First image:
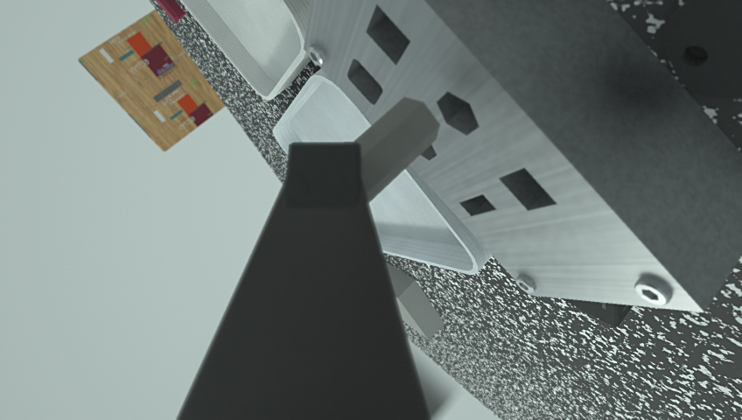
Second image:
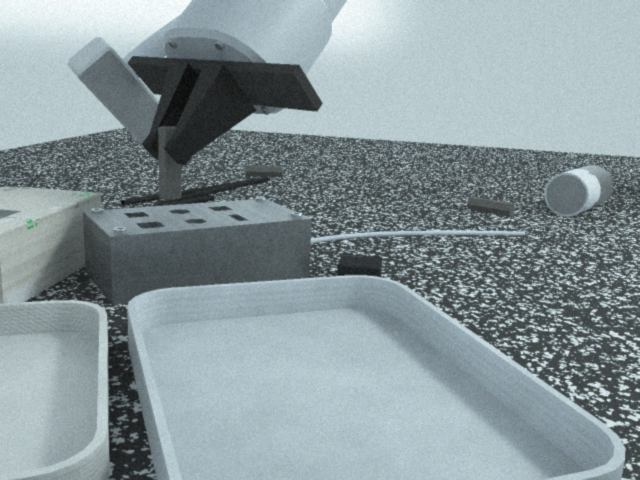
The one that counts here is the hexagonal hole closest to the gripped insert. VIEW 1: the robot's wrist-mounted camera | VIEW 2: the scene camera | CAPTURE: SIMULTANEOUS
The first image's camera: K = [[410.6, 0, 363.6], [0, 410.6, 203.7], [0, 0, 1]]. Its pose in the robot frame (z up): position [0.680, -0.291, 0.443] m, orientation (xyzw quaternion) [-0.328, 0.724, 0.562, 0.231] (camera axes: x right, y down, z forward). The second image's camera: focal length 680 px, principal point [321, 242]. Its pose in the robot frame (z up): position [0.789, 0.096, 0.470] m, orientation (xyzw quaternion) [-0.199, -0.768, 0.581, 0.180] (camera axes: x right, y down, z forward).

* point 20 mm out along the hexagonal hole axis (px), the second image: [179, 170]
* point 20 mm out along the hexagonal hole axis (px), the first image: [390, 176]
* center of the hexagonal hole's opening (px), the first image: [457, 114]
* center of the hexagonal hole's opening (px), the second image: [179, 211]
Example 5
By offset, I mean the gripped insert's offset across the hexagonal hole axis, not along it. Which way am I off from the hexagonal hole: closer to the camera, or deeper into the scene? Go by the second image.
Closer to the camera.
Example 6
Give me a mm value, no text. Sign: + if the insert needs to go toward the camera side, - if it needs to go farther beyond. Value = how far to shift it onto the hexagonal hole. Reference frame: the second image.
-0.8
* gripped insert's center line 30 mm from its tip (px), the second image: [169, 134]
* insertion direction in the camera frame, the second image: [-0.05, 0.96, 0.26]
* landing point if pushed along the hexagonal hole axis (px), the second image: [170, 211]
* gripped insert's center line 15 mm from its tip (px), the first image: [367, 166]
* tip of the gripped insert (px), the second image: [170, 197]
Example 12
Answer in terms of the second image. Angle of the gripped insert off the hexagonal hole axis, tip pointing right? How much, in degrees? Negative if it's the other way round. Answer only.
0.0
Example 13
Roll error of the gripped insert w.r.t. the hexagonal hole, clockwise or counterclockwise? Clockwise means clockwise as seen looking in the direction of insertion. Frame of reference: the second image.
counterclockwise
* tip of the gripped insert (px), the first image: [420, 118]
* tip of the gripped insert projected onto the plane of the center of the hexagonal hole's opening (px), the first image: [444, 97]
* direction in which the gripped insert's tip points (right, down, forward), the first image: [0.70, -0.66, 0.26]
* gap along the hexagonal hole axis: 0.0072 m
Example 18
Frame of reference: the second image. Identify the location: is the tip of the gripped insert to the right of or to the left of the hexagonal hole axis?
left
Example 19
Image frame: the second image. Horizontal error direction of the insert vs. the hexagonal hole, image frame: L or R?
L
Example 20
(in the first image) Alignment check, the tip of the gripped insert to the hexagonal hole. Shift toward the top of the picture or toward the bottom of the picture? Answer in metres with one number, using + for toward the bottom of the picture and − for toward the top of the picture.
0.0044
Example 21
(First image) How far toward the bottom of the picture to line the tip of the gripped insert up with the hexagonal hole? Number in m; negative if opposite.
0.0044
